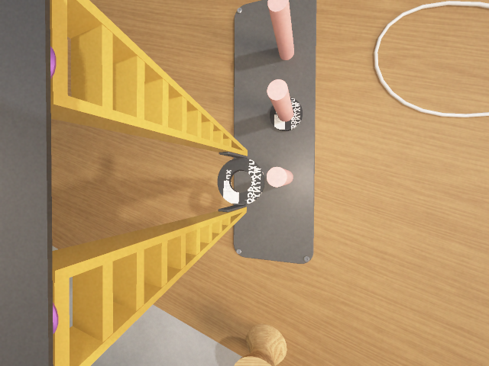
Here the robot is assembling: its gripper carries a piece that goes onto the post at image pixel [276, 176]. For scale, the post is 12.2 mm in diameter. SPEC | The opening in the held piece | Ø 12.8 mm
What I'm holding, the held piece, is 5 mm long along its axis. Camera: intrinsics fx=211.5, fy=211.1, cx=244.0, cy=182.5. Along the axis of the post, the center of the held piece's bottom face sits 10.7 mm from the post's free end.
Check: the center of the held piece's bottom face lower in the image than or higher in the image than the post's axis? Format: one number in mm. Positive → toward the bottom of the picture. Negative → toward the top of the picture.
2.8
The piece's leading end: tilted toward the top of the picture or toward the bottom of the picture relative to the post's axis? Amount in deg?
Unclear from this view: somewhere between 11.0° up and 20.0° down. I'd look again from closer, or from another side.
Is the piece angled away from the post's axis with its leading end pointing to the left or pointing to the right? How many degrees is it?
Unclear from this view: probably between 28.0° left and 3.0° right. A closer look or another angle would help.
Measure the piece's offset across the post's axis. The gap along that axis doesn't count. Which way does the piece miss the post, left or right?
left
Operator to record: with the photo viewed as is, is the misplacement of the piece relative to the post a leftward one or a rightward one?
Leftward
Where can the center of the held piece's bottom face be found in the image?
(241, 181)
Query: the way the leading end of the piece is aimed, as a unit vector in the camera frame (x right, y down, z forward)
[0.17, 0.06, 0.98]
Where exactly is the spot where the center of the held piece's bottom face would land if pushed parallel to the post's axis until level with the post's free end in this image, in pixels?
(247, 181)
